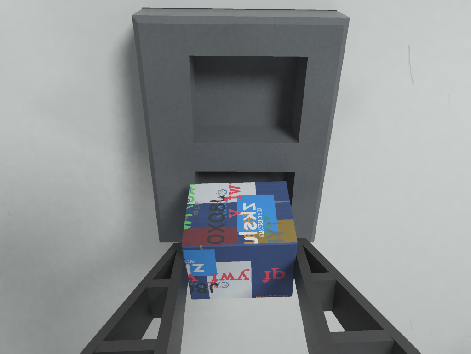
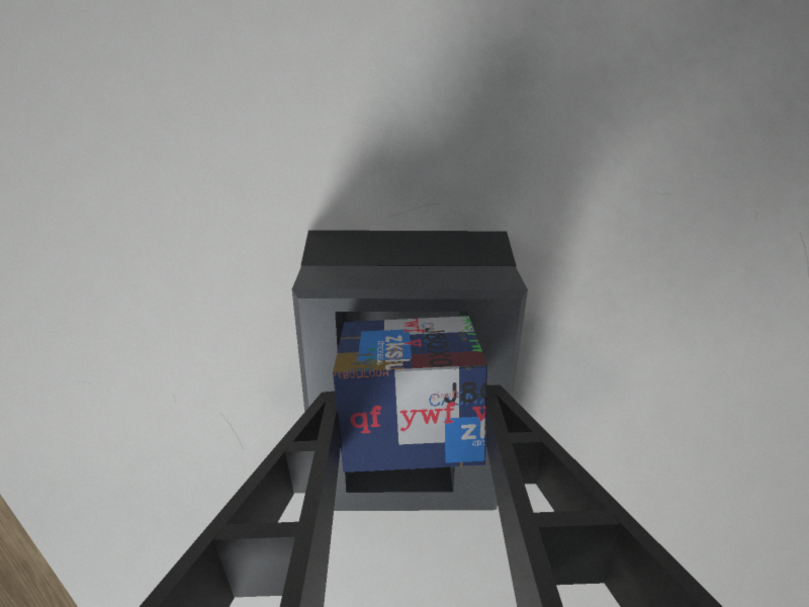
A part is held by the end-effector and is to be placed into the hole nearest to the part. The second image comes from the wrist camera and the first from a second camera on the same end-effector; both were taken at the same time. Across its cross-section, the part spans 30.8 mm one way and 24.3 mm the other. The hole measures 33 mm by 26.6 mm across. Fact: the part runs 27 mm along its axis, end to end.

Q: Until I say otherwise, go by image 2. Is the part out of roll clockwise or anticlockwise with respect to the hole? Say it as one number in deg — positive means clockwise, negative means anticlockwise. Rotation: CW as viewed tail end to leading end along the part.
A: -3
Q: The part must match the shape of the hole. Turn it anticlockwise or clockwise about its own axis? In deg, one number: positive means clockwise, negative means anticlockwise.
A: +3
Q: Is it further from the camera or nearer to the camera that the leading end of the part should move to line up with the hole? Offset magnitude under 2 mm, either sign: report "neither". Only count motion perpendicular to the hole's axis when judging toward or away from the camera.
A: neither
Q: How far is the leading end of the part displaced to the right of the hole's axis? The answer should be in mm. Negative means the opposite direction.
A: +1.9
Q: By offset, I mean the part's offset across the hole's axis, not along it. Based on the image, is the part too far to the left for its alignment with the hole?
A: No
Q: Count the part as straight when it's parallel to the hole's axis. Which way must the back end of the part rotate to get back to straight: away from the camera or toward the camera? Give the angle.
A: Away from the camera, 7°
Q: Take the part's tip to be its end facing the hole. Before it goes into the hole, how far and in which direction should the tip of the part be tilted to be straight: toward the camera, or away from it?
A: 7° toward the camera
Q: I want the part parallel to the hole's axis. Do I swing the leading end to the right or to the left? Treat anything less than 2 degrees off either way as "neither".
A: neither
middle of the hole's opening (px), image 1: [244, 204]
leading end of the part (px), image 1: [239, 209]
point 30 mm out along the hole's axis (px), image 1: [248, 267]
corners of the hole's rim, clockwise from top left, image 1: [194, 171], [295, 171], [288, 234], [198, 234]
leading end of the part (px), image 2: [408, 362]
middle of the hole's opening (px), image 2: [401, 356]
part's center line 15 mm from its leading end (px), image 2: [410, 392]
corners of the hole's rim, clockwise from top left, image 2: [334, 311], [467, 311], [460, 396], [340, 396]
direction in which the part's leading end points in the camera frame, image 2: [-0.02, -0.35, 0.94]
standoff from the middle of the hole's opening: 2.8 mm
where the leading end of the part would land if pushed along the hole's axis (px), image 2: [408, 356]
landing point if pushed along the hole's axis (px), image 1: [238, 204]
